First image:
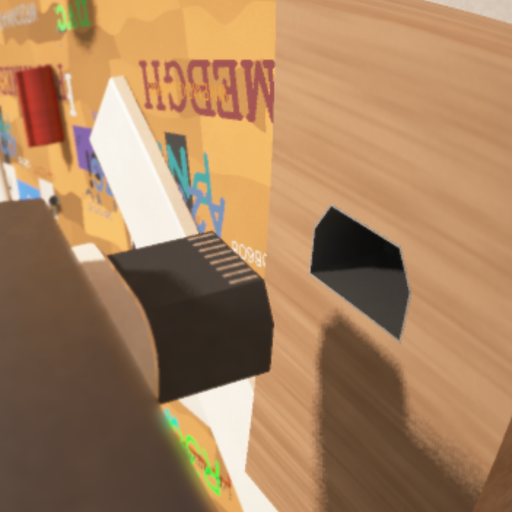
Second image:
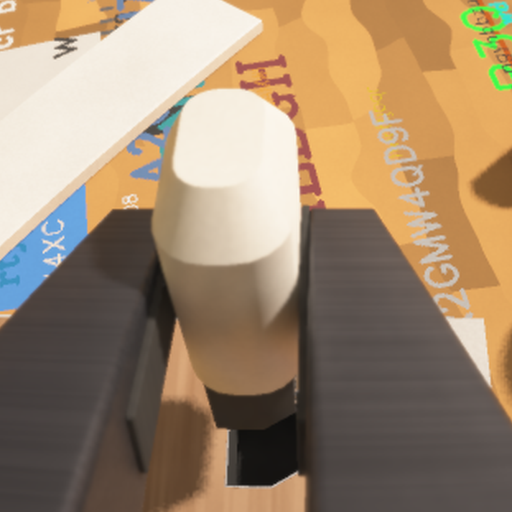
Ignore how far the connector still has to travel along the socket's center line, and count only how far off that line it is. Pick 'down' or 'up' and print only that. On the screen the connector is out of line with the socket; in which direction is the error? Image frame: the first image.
up

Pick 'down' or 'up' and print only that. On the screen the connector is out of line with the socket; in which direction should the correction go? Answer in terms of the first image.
down

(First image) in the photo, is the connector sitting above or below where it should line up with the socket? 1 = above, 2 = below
1

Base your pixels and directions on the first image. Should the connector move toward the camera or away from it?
toward

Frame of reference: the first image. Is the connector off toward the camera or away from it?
away

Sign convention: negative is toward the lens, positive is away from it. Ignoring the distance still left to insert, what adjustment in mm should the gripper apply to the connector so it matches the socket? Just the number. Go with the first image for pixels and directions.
-2.0

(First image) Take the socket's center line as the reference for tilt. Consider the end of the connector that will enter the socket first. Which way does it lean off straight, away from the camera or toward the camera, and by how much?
Toward the camera, 5.0°

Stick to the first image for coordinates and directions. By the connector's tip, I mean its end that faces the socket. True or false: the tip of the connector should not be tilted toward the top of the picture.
False

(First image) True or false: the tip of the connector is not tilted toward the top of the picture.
True
